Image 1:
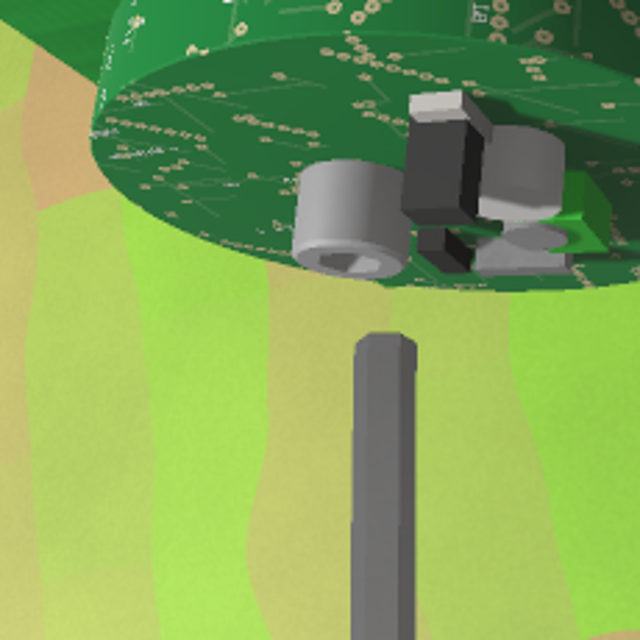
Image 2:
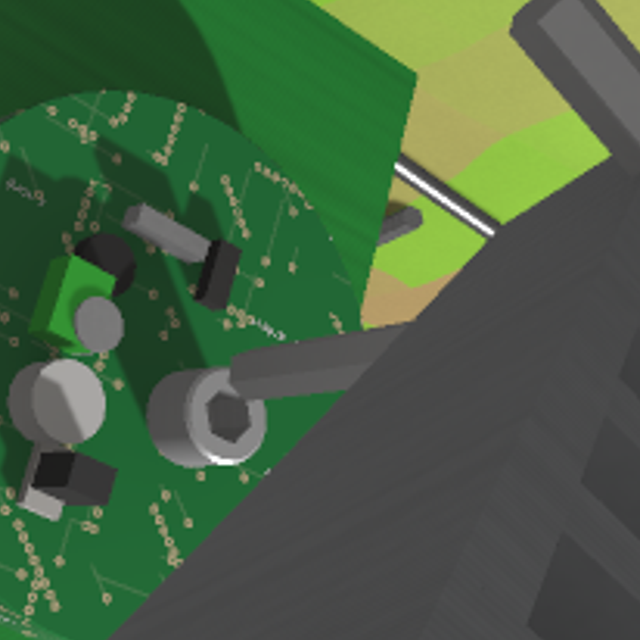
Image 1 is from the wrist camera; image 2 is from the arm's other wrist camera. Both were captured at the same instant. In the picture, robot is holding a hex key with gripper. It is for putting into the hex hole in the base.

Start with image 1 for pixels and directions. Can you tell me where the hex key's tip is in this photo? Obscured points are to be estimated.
x=385, y=340
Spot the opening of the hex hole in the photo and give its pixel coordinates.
x=349, y=263
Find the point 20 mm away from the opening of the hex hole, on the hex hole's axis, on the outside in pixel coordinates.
x=322, y=513
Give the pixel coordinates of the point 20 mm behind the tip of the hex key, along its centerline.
x=383, y=591
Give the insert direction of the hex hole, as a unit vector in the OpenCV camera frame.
[0.08, -0.99, 0.13]
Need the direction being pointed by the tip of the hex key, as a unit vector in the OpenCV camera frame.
[-0.01, -0.98, 0.22]
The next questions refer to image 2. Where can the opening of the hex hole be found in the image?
x=228, y=415
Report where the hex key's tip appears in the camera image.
x=249, y=374
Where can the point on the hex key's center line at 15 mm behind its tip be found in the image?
x=337, y=362
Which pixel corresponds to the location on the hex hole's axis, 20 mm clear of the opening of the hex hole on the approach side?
x=367, y=401
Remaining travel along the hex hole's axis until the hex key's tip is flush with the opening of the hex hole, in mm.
5.7 mm
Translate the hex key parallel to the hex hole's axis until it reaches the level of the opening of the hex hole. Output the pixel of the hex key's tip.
x=213, y=379
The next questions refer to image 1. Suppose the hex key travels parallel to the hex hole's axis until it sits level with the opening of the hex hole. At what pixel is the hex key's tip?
x=392, y=271
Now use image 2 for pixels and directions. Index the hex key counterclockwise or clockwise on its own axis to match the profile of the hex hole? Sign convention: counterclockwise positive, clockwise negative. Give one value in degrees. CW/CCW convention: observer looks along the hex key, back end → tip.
22
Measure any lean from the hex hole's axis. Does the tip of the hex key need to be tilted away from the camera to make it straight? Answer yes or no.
no
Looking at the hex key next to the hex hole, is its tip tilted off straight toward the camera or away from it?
Its tip is tilted off away from the camera.
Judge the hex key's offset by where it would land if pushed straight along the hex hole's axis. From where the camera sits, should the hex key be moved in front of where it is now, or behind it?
behind
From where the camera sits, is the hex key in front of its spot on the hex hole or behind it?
in front
